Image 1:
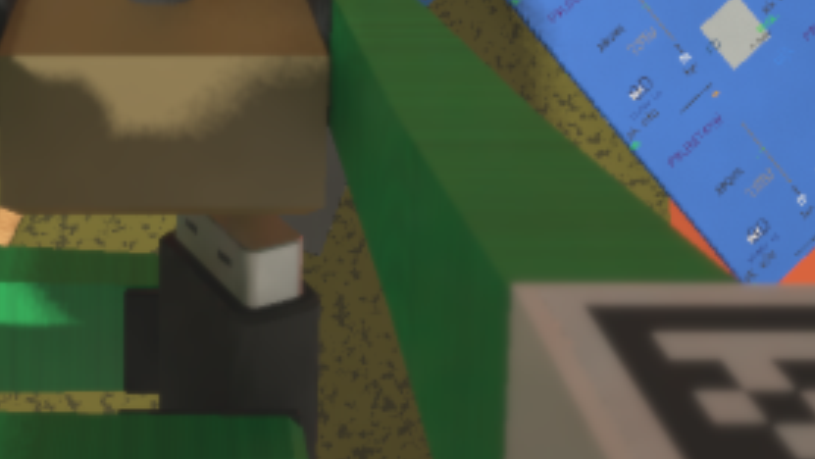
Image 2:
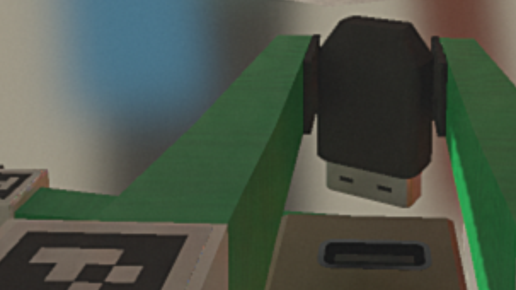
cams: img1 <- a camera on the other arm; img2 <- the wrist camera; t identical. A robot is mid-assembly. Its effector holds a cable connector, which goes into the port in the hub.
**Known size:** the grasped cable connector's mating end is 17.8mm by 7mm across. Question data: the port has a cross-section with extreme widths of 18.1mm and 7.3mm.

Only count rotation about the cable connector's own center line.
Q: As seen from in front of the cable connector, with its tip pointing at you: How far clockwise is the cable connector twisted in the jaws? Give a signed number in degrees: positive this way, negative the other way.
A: -25

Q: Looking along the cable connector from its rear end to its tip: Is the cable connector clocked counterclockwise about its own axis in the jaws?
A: No

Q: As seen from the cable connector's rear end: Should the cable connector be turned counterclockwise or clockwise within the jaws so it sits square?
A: Counterclockwise
